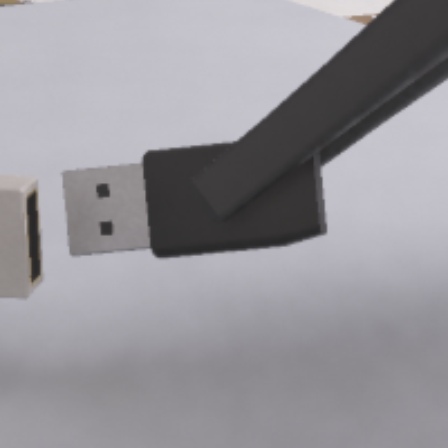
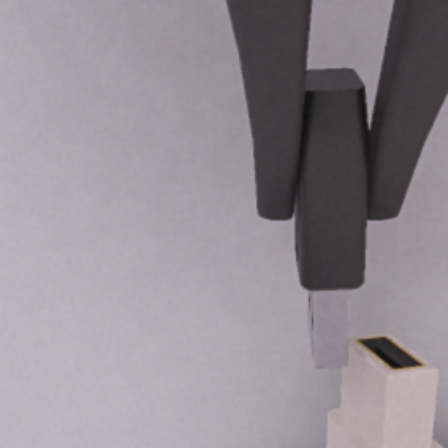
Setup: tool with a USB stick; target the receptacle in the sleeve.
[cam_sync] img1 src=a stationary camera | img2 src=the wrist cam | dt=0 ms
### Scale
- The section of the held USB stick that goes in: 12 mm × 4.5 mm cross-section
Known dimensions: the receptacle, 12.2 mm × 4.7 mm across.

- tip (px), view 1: (69, 213)
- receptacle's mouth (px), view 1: (33, 237)
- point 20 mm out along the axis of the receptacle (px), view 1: (174, 241)
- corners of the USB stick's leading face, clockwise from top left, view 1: (61, 171), (68, 172), (76, 256), (69, 256)
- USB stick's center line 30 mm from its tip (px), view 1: (277, 192)
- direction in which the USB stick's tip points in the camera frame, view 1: [-0.99, 0.10, 0.14]
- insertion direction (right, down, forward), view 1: [-0.98, -0.03, 0.17]
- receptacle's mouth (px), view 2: (389, 352)
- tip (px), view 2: (327, 347)
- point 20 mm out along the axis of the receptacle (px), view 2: (398, 215)
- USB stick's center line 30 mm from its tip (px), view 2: (329, 130)
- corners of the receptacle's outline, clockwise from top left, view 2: (356, 340), (385, 336), (423, 365), (393, 369)
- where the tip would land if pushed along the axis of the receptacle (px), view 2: (326, 362)
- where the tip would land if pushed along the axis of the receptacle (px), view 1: (53, 213)
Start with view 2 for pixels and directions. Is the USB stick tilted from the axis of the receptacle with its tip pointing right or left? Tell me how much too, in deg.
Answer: right, 0.8°
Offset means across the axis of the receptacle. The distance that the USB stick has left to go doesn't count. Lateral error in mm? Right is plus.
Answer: -8.8 mm
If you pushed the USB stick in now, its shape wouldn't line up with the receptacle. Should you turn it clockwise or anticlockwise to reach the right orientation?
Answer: Turn it anticlockwise.
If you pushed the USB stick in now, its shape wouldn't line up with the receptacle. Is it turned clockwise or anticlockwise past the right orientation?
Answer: It's turned clockwise past it.
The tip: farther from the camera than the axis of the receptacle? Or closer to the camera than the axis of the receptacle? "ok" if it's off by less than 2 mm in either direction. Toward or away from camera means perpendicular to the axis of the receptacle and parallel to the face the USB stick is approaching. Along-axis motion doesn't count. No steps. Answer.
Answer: closer
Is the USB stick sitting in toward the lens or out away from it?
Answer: in
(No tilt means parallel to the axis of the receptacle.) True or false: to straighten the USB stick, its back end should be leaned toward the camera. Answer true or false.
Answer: false
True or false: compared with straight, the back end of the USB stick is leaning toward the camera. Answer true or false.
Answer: true
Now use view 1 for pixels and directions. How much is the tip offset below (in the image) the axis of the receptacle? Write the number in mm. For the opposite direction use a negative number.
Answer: -3.4
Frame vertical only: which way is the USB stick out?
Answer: Toward the top
